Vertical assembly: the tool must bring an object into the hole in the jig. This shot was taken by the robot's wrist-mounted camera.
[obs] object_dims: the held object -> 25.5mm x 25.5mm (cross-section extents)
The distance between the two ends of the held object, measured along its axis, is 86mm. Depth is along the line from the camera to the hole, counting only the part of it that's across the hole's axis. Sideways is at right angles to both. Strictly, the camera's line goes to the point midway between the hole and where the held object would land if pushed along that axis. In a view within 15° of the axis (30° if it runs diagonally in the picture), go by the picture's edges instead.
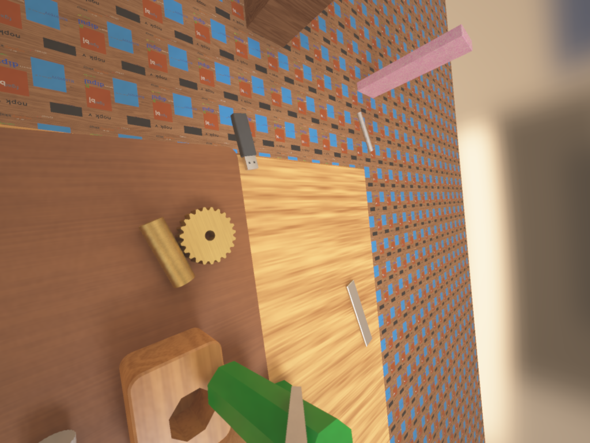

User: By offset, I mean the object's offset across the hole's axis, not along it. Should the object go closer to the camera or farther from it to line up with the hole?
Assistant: Farther
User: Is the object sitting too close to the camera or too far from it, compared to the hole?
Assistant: Too close
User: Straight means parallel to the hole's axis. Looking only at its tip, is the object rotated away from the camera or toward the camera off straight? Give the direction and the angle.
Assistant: Away from the camera, 6°
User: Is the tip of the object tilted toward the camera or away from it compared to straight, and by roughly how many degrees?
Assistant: Away from the camera, 6°
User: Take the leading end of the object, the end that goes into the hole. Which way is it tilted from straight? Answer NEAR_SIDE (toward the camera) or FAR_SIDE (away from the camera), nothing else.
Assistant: FAR_SIDE
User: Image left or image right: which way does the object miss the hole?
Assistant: Image right
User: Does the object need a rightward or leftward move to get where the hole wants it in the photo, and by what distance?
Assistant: Leftward, 22 mm
